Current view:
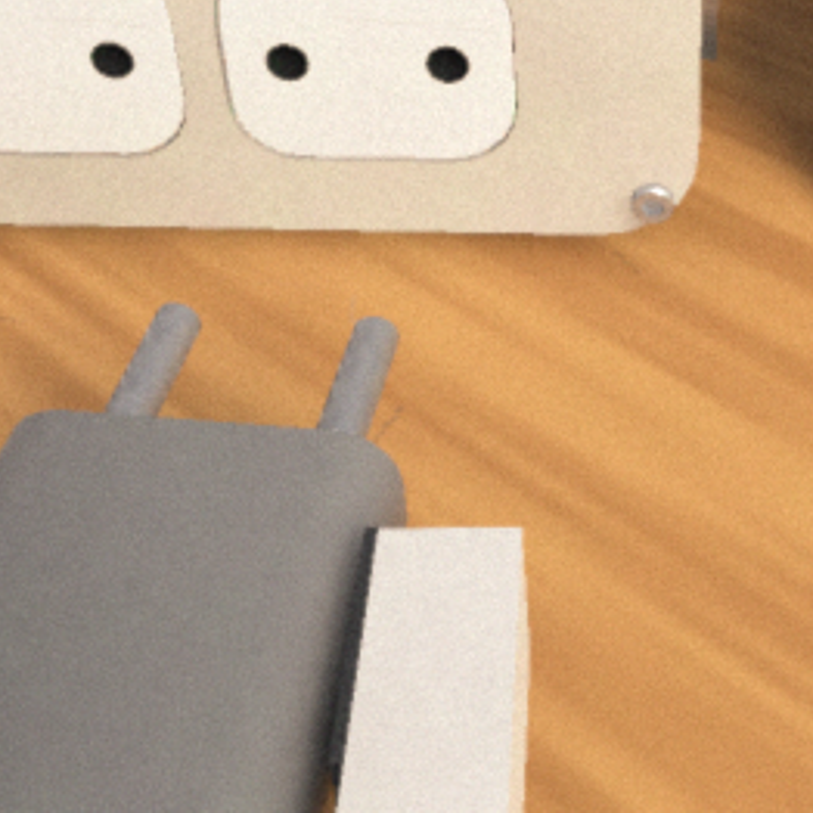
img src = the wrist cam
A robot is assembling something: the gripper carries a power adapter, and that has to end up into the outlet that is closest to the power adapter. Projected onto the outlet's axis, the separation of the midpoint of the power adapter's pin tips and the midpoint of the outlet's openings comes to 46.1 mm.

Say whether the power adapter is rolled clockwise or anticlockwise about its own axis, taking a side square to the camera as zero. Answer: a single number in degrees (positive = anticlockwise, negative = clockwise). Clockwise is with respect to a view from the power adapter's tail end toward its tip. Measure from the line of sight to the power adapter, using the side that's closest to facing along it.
24

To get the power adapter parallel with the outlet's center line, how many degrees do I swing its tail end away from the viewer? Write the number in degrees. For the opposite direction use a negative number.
-1

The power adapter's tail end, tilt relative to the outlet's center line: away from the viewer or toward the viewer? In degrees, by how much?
1° away

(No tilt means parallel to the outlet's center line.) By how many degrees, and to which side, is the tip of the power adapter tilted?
4° to the right

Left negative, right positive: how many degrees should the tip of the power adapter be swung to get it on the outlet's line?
-4°
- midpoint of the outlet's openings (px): (367, 63)
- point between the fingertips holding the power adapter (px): (141, 593)
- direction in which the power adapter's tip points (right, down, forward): [0.12, -0.52, 0.85]
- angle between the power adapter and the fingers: 7°
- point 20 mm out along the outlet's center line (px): (334, 162)
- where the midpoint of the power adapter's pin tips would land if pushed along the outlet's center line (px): (364, 63)
